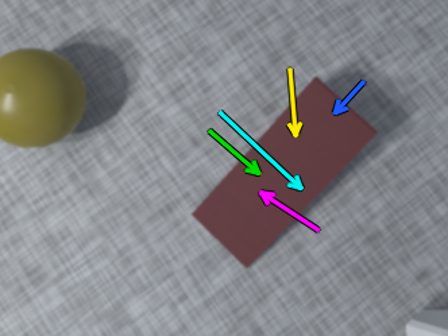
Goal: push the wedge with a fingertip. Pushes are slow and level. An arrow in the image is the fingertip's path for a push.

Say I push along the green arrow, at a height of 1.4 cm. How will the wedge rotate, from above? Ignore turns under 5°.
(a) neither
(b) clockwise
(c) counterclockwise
c
